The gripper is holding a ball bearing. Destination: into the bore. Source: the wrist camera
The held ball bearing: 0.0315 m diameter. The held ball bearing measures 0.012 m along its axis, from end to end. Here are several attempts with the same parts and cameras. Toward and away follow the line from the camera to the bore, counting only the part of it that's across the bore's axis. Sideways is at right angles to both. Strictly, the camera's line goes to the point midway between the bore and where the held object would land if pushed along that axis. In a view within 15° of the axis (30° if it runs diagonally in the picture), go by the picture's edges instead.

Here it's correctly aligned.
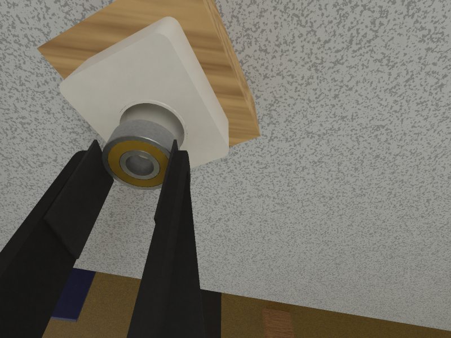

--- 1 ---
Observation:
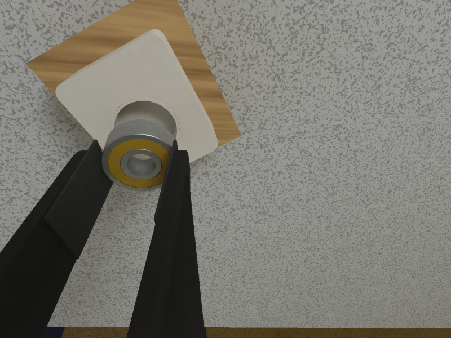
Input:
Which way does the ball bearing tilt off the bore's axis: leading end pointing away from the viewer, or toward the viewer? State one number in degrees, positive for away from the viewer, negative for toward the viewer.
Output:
-6

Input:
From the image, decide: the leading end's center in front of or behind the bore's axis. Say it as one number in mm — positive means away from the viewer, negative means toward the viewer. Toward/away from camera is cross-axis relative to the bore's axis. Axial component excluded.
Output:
0

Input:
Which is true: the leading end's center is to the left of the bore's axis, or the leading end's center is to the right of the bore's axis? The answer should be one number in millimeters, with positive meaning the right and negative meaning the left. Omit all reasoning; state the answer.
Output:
0

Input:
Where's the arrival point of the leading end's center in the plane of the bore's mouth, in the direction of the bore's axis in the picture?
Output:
(146, 130)

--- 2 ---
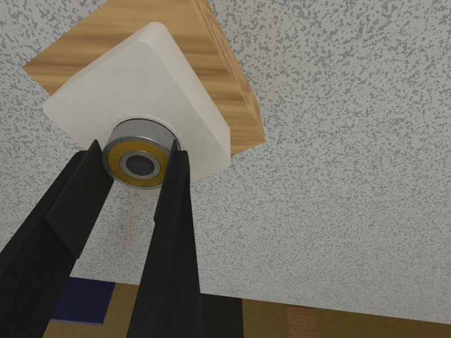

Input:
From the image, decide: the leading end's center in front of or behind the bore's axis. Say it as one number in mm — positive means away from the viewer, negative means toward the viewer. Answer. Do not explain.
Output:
0

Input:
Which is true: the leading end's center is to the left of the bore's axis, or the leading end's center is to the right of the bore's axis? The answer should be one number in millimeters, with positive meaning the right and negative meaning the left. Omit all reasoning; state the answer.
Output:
0

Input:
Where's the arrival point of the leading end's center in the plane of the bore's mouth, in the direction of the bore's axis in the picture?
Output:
(145, 147)

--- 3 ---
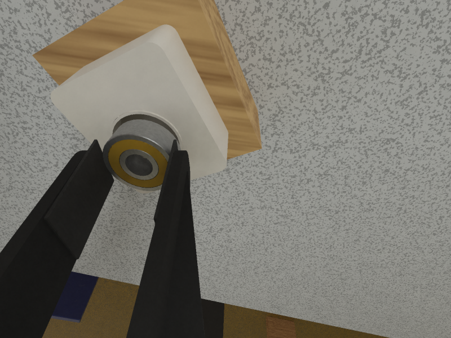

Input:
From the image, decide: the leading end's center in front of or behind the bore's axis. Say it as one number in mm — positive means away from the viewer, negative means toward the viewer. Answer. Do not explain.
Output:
-2

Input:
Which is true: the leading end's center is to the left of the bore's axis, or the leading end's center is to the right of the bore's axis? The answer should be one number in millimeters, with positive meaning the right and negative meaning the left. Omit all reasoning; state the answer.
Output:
+2

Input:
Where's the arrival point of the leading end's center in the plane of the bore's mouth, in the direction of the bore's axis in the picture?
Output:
(151, 142)

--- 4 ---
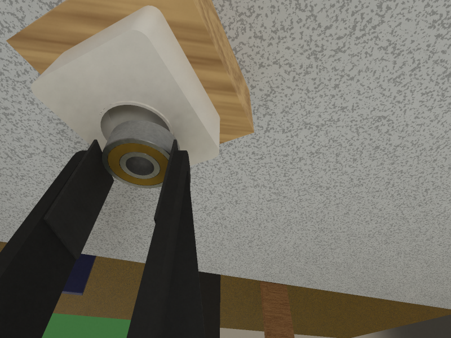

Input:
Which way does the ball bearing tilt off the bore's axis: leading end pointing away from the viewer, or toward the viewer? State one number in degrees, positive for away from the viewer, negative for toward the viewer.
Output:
0

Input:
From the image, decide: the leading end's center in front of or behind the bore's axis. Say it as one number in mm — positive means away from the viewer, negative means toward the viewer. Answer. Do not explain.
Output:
0

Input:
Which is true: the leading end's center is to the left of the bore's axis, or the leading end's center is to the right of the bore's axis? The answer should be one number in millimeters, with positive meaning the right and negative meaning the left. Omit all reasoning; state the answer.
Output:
+6

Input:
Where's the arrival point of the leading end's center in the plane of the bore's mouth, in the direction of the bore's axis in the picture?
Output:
(148, 138)
